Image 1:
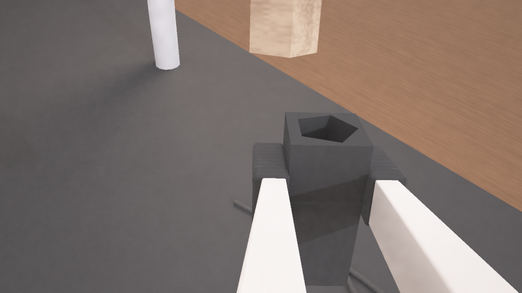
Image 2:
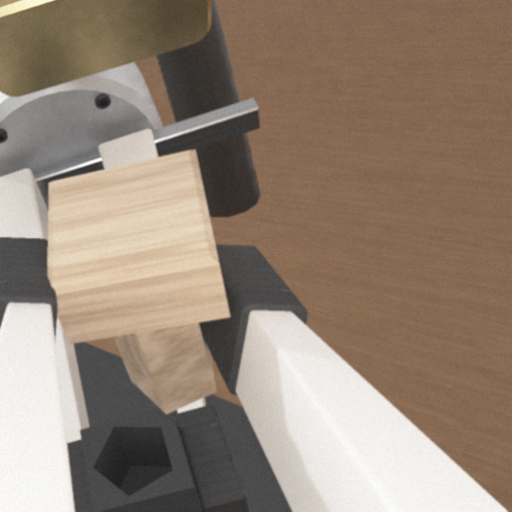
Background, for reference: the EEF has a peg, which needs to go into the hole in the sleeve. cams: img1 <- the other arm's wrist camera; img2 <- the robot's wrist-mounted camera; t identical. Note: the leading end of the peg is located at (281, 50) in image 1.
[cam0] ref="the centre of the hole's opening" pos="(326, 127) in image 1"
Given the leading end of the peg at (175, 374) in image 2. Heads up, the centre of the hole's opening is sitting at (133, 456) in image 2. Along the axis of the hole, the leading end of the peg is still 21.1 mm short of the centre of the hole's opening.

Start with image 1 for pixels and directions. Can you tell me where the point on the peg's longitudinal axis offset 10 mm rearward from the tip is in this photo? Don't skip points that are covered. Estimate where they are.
(283, 6)
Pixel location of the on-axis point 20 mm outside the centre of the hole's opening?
(335, 55)
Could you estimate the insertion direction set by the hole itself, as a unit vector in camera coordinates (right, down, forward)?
[-0.03, 0.87, 0.48]
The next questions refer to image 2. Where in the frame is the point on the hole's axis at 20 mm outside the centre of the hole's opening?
(110, 401)
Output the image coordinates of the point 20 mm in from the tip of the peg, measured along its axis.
(155, 311)
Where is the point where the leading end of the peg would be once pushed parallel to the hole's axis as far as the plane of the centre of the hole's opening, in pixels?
(194, 435)
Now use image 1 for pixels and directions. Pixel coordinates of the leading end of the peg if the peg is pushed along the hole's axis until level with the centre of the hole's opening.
(276, 128)
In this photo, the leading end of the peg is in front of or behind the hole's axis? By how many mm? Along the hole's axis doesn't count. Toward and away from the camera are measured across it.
3.2 mm in front
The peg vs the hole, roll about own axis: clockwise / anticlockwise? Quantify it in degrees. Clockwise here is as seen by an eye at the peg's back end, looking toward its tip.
8° clockwise
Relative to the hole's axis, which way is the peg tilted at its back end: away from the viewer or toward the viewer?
Away
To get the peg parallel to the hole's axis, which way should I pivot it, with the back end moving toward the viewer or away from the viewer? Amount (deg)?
5° toward
